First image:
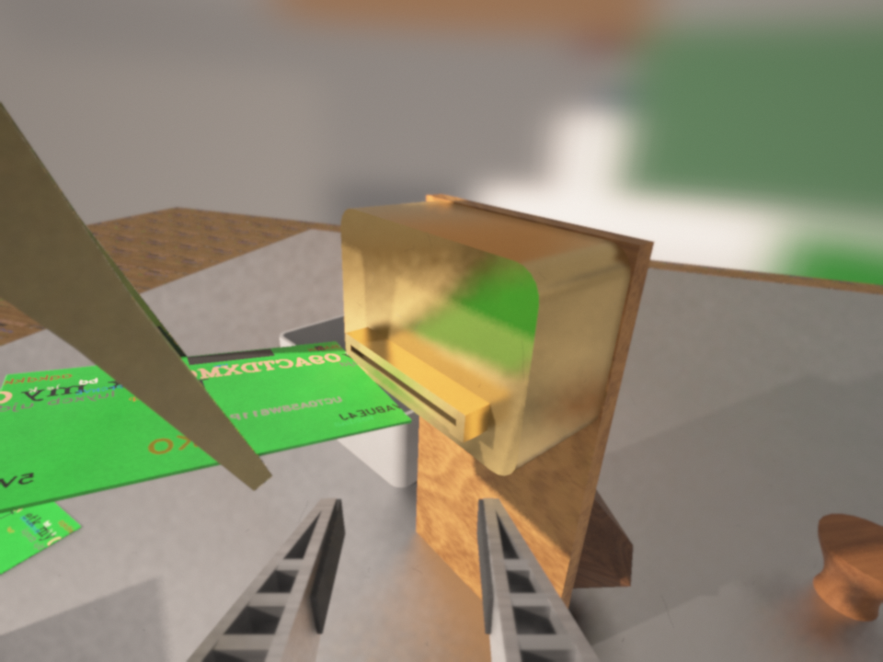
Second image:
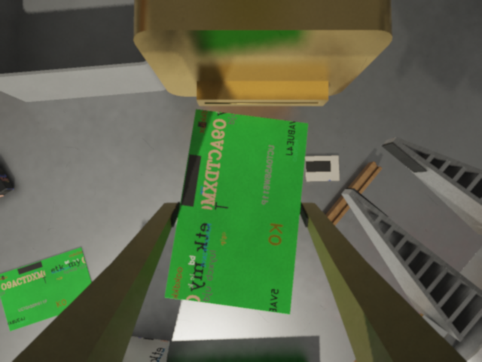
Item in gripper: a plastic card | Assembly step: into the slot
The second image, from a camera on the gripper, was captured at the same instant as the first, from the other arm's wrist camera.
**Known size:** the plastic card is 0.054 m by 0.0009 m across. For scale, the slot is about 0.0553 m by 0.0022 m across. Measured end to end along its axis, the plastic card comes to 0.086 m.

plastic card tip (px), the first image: (368, 376)
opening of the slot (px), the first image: (396, 380)
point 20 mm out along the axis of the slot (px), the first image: (338, 401)
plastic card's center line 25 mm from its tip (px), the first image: (285, 388)
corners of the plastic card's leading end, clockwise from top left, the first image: (337, 342), (409, 417), (409, 420), (337, 345)
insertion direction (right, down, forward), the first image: [0.76, -0.23, 0.60]
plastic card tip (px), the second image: (251, 116)
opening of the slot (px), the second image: (261, 103)
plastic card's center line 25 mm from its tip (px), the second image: (245, 167)
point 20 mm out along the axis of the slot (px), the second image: (261, 144)
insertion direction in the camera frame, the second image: [0.00, -1.00, 0.05]
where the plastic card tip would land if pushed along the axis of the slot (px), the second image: (251, 102)
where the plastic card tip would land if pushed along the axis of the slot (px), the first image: (387, 369)
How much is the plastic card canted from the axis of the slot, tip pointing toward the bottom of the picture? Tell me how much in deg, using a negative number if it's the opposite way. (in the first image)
10
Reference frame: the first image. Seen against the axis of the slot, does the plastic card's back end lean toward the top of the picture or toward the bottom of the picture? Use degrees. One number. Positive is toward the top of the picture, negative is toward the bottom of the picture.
10
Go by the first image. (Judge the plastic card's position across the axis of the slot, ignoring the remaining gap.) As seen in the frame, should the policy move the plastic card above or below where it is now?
Below
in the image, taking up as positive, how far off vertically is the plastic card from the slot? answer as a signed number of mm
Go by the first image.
+4.1 mm
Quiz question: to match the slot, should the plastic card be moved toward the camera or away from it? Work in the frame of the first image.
Toward it
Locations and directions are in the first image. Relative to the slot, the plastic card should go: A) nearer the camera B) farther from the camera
A
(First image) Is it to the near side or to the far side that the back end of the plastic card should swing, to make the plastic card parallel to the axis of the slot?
near side
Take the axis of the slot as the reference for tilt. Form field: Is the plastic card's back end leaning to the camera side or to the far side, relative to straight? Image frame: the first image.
The back end leans 2° to the far side.
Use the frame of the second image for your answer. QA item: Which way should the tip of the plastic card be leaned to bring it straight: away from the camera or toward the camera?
The tip should be leaned 7° toward the camera.
